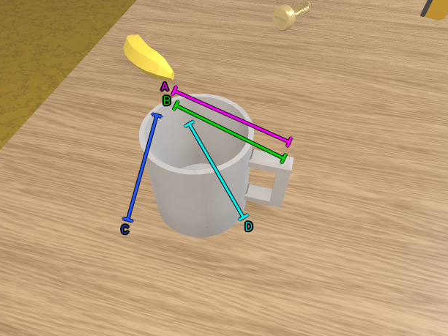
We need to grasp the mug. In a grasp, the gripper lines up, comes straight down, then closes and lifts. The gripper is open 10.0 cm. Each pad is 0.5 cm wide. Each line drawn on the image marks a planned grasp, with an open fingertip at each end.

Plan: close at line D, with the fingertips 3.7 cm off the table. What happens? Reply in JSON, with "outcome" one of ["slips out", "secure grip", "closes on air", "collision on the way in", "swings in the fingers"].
{"outcome": "secure grip"}
